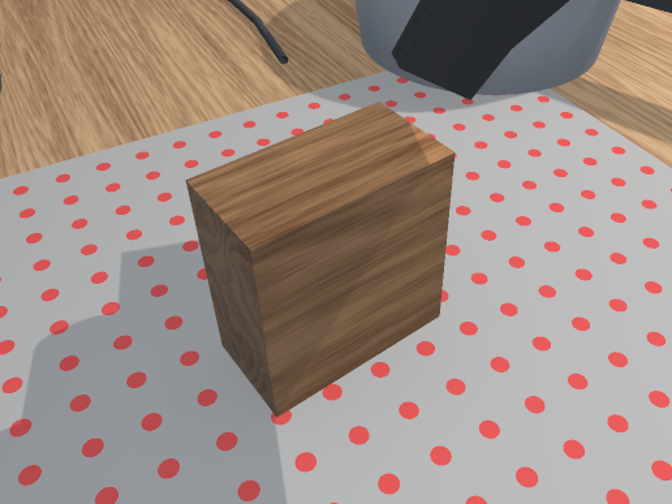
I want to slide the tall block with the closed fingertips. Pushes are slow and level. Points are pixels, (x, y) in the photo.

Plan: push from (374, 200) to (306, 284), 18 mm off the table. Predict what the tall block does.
It slides along with almost no turn.
